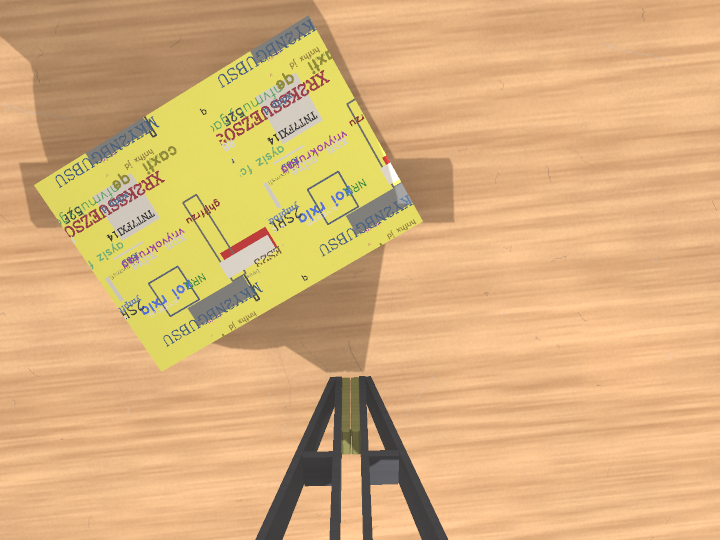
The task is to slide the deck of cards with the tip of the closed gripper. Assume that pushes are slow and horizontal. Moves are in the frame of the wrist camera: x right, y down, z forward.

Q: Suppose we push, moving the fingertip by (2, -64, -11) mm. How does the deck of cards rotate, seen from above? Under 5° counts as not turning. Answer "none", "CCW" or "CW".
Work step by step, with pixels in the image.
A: The push goes from (350, 388) to (357, 172).
In the image, it goes mostly up.
The center of mass is at (237, 202).
The push's line passes right of the center of mass.
Pushing up, right of the center of mass, turns it counterclockwise.
Answer: CCW
